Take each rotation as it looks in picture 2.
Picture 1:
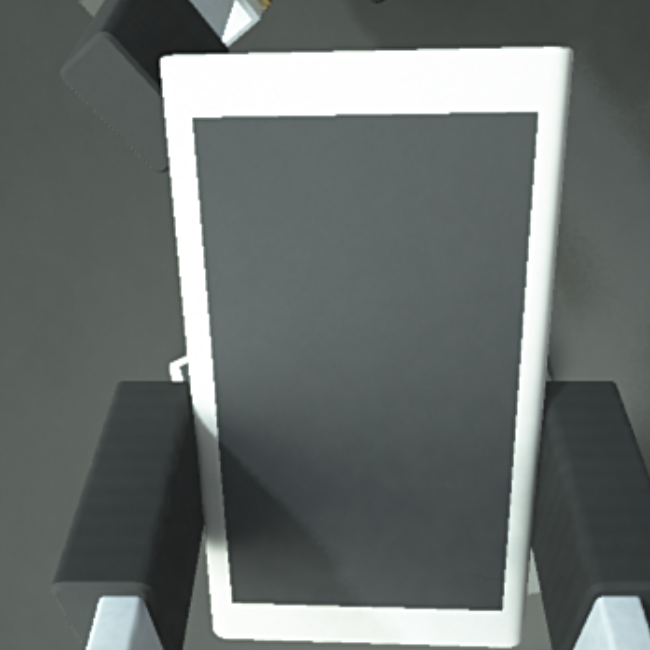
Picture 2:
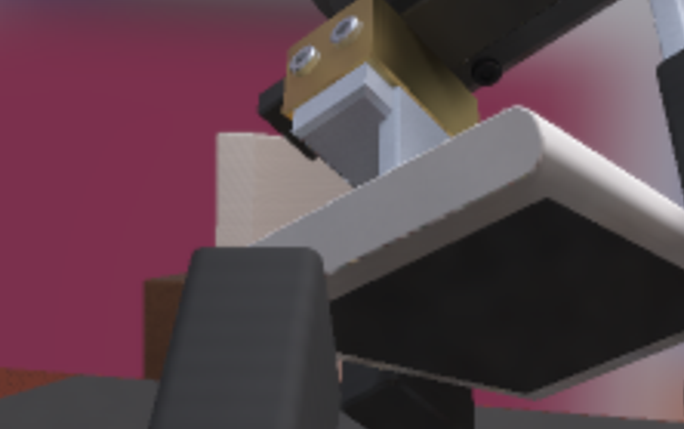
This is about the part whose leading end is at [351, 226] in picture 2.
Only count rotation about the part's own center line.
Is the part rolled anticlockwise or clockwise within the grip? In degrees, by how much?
clockwise, 4 deg
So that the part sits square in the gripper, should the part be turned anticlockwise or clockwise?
anticlockwise
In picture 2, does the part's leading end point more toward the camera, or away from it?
toward
